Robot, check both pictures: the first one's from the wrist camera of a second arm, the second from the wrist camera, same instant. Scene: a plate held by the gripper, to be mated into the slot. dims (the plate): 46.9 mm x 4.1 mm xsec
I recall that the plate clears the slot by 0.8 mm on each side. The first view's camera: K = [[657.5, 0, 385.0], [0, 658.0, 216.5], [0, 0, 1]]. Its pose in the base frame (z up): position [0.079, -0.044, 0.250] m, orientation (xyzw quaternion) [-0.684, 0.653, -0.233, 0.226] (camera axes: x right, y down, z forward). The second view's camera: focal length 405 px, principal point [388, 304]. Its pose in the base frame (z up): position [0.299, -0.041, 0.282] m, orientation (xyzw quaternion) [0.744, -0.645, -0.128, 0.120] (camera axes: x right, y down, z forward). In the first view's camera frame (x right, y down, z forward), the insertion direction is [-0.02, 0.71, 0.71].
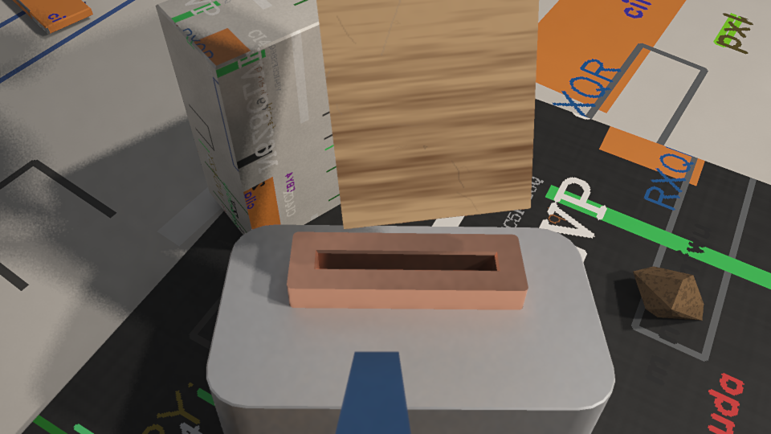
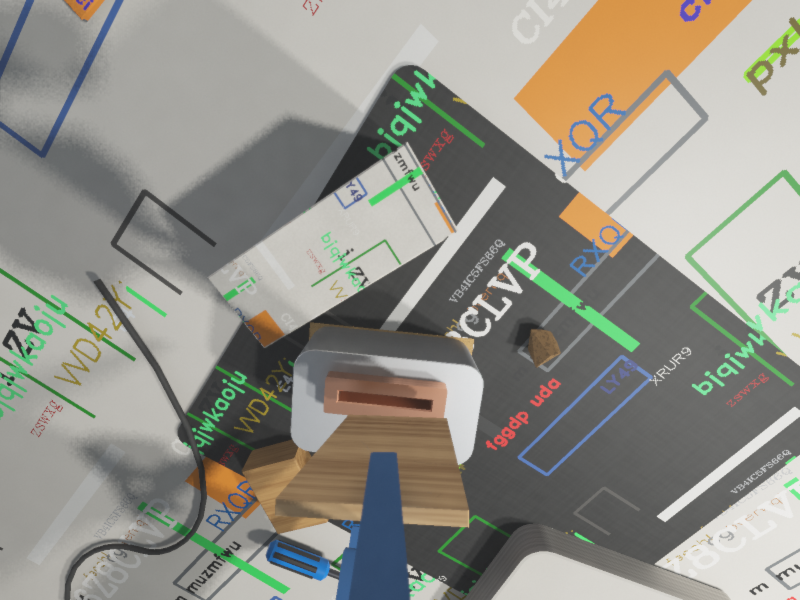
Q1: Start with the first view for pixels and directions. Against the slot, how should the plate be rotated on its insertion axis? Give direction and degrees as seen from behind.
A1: Clockwise 6°
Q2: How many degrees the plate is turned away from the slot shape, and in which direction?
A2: 6° counterclockwise
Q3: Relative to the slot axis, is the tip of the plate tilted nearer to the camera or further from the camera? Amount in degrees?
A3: nearer, 15 degrees
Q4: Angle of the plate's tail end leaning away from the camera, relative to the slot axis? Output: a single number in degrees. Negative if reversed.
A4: +15
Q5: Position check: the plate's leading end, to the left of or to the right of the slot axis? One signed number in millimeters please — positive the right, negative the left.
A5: +7
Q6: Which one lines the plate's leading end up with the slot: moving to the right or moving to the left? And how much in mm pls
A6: left, 7 mm
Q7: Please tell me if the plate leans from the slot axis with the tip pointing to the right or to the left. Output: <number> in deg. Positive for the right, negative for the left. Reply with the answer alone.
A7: +7
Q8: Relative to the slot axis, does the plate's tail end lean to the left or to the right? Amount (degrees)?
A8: left, 7 degrees
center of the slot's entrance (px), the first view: [407, 260]
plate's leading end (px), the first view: [436, 215]
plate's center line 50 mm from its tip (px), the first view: [428, 11]
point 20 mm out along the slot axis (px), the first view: [410, 207]
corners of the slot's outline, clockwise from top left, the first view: [317, 251], [494, 253], [497, 269], [316, 267]
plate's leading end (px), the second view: [397, 420]
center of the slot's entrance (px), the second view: [384, 401]
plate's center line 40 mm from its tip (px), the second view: [390, 444]
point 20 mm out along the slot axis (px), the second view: [383, 420]
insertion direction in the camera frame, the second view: [0.02, -0.22, 0.97]
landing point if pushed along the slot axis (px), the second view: [397, 403]
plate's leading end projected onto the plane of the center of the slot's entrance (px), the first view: [431, 262]
